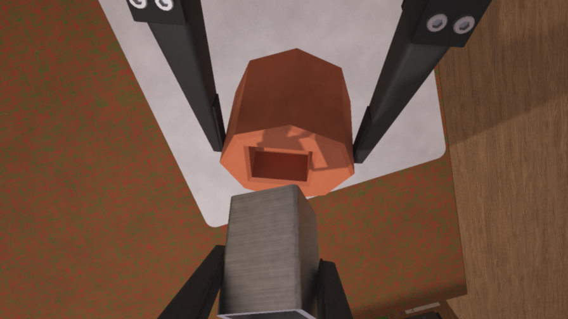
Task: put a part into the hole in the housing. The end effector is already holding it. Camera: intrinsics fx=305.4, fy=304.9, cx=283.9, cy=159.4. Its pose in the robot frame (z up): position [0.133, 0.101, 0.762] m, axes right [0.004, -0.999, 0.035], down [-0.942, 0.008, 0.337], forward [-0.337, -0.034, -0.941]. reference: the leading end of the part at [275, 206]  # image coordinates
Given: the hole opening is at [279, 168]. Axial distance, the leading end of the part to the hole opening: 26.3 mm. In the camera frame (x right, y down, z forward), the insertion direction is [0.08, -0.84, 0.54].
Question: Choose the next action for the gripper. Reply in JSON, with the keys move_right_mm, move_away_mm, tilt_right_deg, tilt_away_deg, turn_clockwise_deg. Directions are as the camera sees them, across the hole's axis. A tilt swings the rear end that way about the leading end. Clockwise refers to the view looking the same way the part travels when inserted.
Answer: {"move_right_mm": 0.2, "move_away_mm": 10.4, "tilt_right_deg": -4, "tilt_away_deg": 4, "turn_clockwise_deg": 22}
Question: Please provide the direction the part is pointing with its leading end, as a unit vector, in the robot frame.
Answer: [0.55, -0.03, -0.83]
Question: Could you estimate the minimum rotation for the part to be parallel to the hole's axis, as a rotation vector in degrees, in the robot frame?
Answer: [-4, -4, -2]
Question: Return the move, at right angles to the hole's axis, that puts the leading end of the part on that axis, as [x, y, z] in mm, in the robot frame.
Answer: [-8.3, 0.2, -6.4]
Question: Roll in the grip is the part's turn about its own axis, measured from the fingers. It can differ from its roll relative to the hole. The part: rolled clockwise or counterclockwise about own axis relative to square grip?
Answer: counterclockwise
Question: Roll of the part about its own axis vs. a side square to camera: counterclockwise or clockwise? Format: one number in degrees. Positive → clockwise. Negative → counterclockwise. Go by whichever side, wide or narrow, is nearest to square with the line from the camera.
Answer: -22
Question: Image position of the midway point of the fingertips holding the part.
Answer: [274, 260]
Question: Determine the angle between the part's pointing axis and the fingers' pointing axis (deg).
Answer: 34 degrees
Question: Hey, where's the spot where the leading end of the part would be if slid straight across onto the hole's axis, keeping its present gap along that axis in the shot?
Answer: [274, 215]
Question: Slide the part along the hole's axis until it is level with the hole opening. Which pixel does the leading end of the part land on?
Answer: [280, 157]
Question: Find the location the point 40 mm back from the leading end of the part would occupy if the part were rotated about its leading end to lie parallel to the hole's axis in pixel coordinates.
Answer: [265, 305]
